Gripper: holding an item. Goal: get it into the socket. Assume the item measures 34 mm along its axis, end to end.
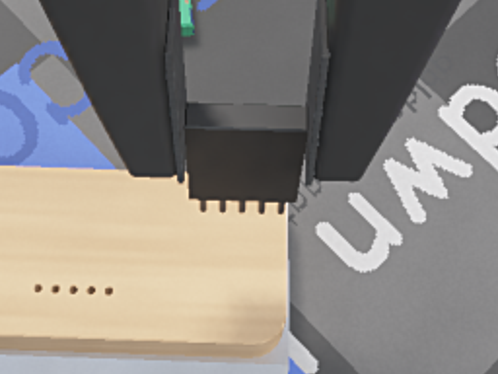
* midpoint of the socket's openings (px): (73, 289)
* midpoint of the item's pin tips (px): (241, 210)
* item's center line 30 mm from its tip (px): (246, 129)
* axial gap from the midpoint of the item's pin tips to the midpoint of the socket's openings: 22.3 mm
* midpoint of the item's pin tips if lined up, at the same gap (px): (58, 246)
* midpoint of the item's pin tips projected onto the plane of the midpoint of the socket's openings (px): (237, 255)
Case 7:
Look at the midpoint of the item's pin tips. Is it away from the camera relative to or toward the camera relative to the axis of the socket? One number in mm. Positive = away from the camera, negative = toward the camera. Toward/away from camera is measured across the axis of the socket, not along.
+2.8
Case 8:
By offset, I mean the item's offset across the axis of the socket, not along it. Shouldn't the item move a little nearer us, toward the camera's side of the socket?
Yes
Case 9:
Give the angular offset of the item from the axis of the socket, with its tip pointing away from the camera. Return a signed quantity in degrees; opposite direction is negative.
-0.2
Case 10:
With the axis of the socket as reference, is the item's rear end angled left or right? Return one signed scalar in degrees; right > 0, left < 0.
-1.1
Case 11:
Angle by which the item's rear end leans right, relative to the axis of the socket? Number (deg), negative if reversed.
-1.1
